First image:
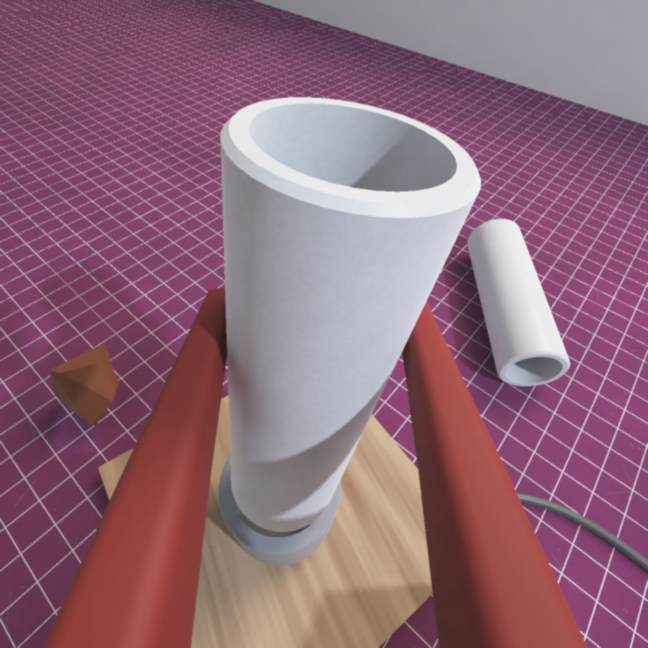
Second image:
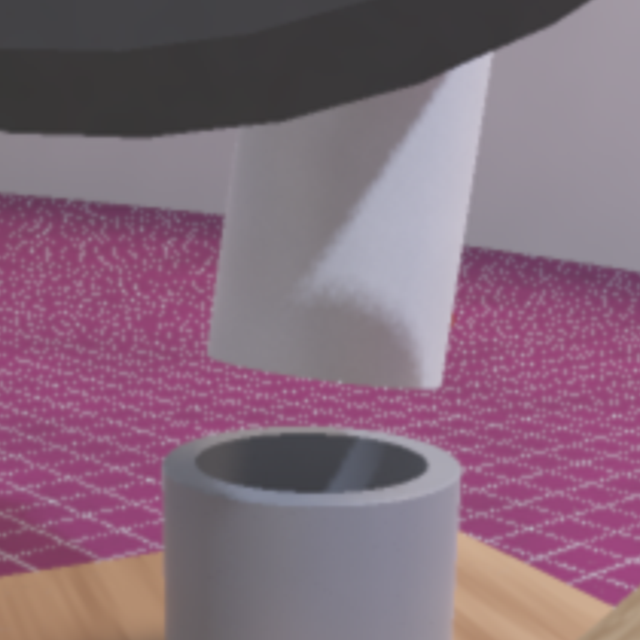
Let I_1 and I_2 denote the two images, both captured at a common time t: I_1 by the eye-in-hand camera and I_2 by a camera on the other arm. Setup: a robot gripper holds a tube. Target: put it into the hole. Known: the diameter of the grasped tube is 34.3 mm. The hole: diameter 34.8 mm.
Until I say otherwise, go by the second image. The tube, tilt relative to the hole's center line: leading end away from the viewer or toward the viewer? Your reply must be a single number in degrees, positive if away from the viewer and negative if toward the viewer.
-5
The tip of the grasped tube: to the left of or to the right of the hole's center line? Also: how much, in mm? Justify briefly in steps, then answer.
Leading end at [323, 368], hole at [311, 460]
Gap along the axis ≈ 14.3 mm
Pushed straight in, it lands at [321, 463]
Its miss has a component of 9.4 px to the right
Scale that way ≈ 6.75 px/mm
Offset = 9.4 / 6.75 = 1.4 mm
Final answer: Right, 1.4 mm
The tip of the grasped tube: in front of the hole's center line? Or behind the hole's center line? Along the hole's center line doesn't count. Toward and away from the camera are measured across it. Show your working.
The second image: leading end at [323, 368], hole at [311, 460]
The first image: leading end at [283, 475], hole at [280, 483]
Let g be the gap along the axis, d the offset away from the second image's camera, and s the offset to the right in the second image
s ≈ 1.4 mm
In the second image it looks 13.5 mm out along the axis: 0.97 g + 0.26 d = 13.5
In the first image it looks 2.3 mm out along the axis: 0.26 g + 0.96 d - 0.05 s = 2.3
Solving: g = 14.3 mm, d = -1.4 mm
Final answer: In front
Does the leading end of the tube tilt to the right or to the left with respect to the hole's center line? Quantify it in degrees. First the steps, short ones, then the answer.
Leading end at [323, 368]
30 mm back along its center line: [353, 163]
If it were straight, that would be at [330, 161]
The difference has a component of 23.3 px to the right
At about 7.05 px/mm, that's 23.3 / 7.05 = 3.3 mm
Its tail end leans asin(3.3 / 30) = 6° that way, so its leading end points to the left
Final answer: Left, 6°
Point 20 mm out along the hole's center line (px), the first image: [278, 465]
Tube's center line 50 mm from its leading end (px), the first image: [301, 391]
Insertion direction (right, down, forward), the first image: [-0.04, 0.62, 0.79]
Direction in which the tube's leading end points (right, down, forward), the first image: [-0.14, 0.69, 0.71]
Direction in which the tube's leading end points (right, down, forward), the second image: [-0.15, 0.96, 0.23]
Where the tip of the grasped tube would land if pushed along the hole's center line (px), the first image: [284, 487]
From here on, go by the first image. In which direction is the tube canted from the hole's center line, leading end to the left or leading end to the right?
Left
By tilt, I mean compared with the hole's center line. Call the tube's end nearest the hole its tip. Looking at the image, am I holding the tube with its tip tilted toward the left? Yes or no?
Yes
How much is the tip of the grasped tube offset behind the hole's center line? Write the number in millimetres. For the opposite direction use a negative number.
-1.5
